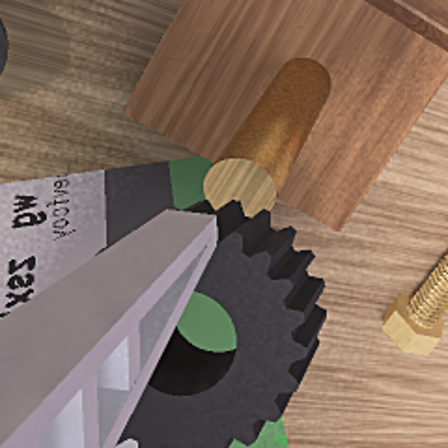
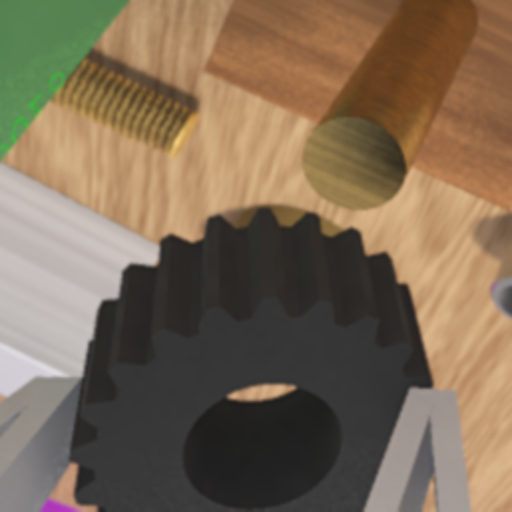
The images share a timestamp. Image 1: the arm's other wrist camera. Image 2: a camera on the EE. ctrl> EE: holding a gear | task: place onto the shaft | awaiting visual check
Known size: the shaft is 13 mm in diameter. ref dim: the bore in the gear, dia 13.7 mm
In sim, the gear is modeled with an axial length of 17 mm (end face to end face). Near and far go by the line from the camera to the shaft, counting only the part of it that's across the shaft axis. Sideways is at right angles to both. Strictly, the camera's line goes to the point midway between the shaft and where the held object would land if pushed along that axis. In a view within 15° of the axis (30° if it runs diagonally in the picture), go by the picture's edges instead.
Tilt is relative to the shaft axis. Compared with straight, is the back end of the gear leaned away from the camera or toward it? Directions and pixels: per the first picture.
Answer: Toward the camera
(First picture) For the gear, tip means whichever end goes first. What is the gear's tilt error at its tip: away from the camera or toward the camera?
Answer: The tip is off by 19° away from the camera.
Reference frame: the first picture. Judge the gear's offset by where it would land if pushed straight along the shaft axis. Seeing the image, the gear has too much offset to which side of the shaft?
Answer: The right
